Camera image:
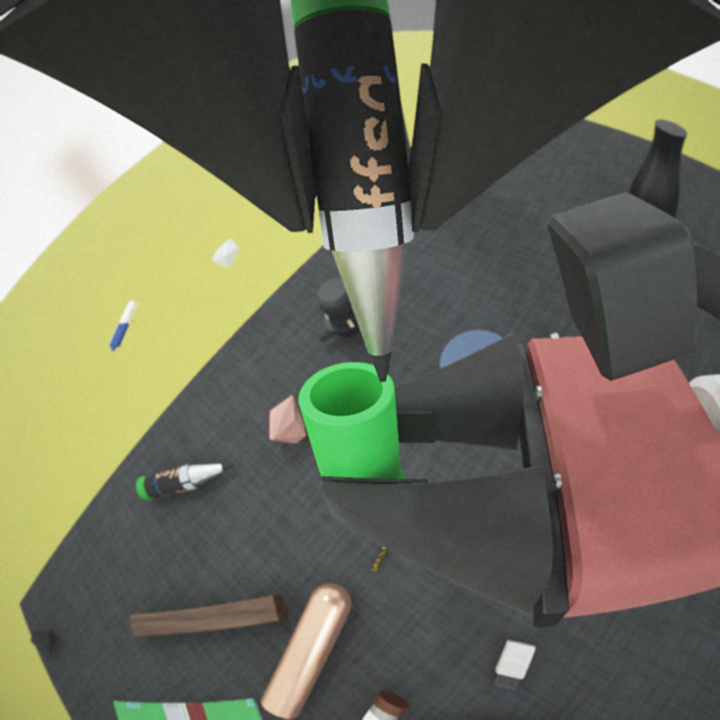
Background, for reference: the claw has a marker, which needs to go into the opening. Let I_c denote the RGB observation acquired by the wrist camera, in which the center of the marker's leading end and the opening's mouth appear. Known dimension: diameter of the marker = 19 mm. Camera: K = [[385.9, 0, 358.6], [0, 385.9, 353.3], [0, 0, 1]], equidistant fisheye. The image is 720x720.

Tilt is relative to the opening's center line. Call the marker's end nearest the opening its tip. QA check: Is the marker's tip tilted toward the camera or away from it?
The tip is tilted 5° toward the camera.

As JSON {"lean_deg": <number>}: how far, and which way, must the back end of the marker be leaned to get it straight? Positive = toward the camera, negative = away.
{"lean_deg": 5}

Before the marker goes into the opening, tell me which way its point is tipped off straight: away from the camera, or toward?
Toward

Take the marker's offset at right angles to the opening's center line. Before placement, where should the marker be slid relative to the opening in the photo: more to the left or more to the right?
It should be slid more to the left.

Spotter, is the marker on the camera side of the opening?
Yes

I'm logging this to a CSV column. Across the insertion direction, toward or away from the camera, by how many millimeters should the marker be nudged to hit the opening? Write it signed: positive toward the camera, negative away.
-5.0
